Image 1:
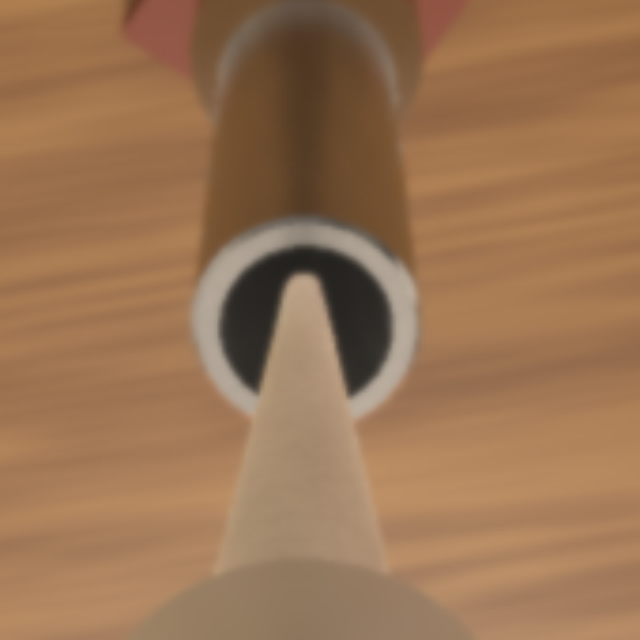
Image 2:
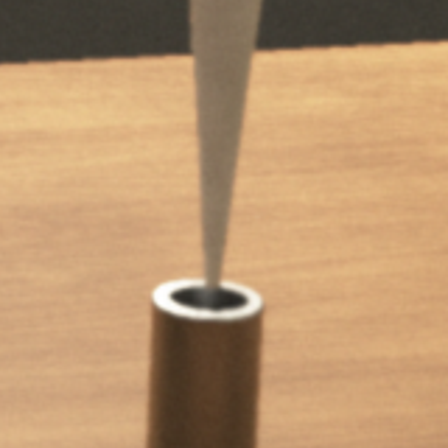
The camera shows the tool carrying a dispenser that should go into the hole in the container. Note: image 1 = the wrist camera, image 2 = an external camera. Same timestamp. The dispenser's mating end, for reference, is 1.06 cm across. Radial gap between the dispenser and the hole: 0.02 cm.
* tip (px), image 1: x=303, y=290
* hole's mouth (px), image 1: x=306, y=327
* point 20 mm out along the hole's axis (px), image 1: x=306, y=478
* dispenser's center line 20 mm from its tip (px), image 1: x=302, y=439
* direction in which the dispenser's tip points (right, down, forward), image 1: [0.00, -0.19, 0.98]
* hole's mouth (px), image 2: x=208, y=298
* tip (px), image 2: x=212, y=285
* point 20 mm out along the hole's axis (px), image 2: x=214, y=153
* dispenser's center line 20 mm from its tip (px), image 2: x=218, y=138
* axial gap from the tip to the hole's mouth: 3.2 mm
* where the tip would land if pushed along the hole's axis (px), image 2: x=211, y=308
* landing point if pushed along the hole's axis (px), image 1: x=303, y=270
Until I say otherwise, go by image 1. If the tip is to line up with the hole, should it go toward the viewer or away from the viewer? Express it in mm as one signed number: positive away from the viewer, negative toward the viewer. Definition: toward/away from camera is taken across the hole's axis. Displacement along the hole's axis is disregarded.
3.8
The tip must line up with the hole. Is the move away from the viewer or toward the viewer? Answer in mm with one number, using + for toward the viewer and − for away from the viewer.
-3.8
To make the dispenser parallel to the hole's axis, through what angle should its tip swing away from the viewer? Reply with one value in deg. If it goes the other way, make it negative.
0
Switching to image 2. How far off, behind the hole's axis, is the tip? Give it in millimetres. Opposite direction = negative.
-3.8
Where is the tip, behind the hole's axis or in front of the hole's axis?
in front
